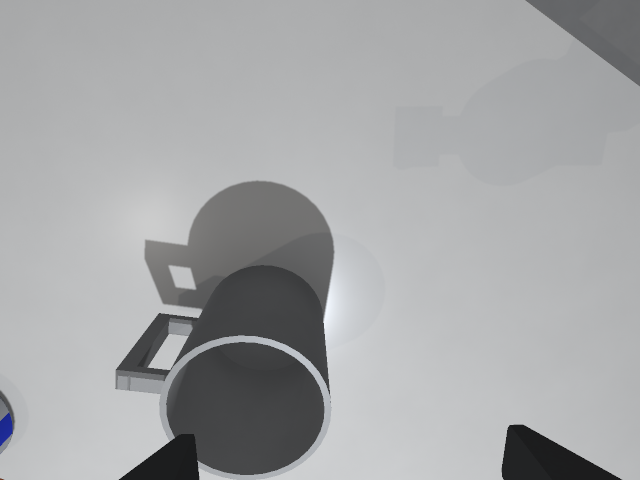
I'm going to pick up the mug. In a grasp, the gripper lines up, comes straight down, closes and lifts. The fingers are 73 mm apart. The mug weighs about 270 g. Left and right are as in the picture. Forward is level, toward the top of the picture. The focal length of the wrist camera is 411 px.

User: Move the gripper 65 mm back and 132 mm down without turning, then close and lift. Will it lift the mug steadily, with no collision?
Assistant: Yes.

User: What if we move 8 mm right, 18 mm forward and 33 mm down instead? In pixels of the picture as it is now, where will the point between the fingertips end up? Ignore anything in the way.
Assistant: (369, 318)

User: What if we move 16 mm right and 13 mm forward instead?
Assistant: (422, 405)

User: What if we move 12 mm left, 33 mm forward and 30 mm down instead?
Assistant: (300, 276)

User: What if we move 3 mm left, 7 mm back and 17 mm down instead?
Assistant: (335, 426)
